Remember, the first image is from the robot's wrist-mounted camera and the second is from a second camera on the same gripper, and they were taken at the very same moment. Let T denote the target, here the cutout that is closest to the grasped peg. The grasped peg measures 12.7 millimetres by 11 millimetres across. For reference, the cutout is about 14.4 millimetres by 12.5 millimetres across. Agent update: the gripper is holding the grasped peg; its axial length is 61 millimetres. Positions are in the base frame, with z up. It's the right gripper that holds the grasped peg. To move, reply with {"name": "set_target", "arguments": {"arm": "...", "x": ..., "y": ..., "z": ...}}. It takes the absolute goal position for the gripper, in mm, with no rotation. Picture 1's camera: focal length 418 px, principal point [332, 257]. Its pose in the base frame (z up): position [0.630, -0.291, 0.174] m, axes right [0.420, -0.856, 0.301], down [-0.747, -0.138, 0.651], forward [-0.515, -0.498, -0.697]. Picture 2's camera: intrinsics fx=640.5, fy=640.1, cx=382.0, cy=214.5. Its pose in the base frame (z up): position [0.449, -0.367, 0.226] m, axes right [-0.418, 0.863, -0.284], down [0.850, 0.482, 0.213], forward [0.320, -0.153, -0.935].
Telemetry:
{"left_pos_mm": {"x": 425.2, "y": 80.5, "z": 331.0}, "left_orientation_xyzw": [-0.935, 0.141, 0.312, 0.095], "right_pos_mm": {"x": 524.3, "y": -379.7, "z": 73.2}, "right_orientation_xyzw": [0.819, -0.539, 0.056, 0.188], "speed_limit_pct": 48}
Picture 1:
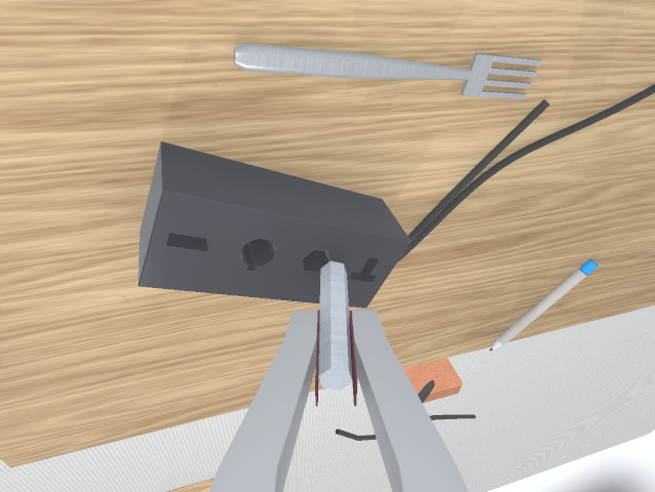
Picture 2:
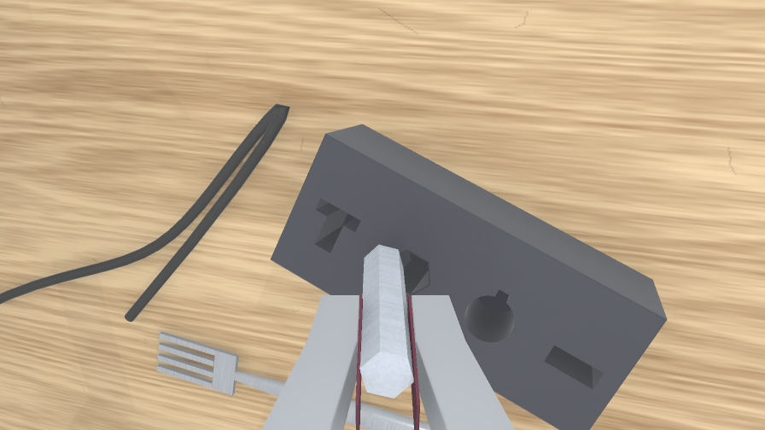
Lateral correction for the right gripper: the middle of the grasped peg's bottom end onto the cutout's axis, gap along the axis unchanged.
{"name": "set_target", "arguments": {"arm": "right", "x": 525.0, "y": -371.6, "z": 73.2}}
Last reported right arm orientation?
[0.819, -0.539, 0.056, 0.188]
